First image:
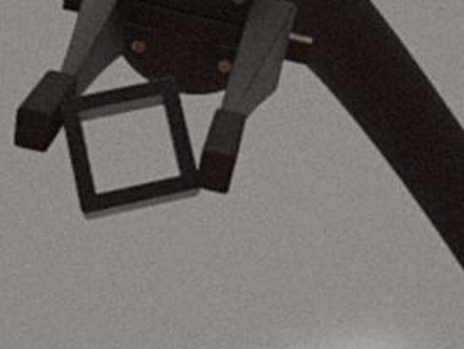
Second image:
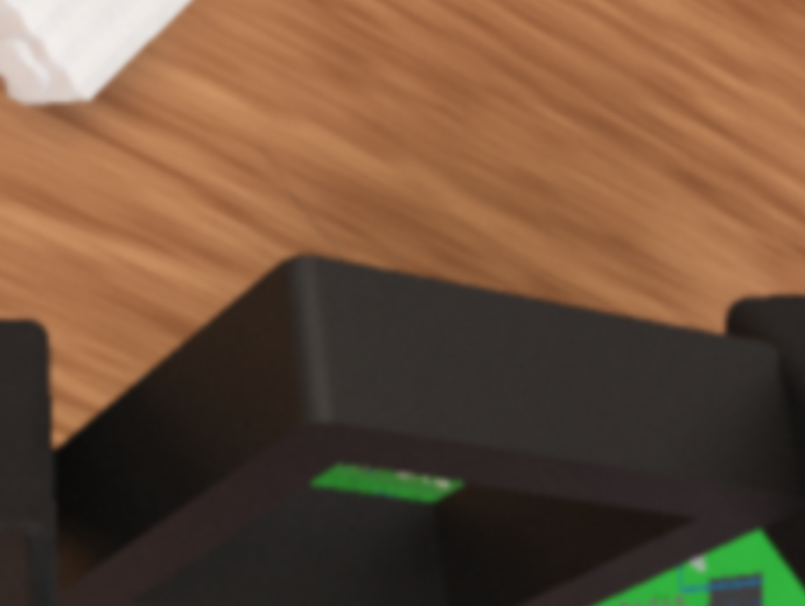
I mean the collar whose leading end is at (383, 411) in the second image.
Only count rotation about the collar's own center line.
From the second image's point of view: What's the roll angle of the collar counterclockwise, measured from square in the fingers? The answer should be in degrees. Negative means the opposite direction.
-26

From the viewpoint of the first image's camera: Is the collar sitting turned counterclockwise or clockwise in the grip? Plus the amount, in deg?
Counterclockwise, 26°
